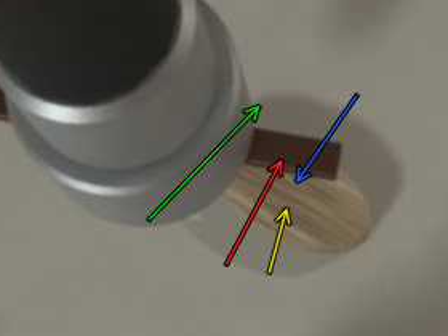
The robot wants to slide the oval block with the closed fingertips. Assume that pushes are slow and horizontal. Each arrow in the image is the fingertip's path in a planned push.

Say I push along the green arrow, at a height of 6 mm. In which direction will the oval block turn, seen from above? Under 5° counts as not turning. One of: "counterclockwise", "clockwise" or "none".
clockwise
